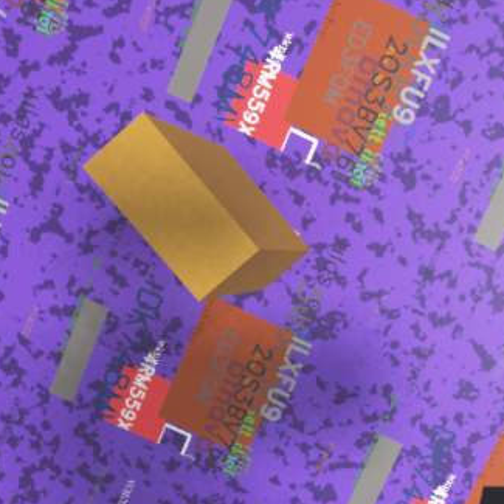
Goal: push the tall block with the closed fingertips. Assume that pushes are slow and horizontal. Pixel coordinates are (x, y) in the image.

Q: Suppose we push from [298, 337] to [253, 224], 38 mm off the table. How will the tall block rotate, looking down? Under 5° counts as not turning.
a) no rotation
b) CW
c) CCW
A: c
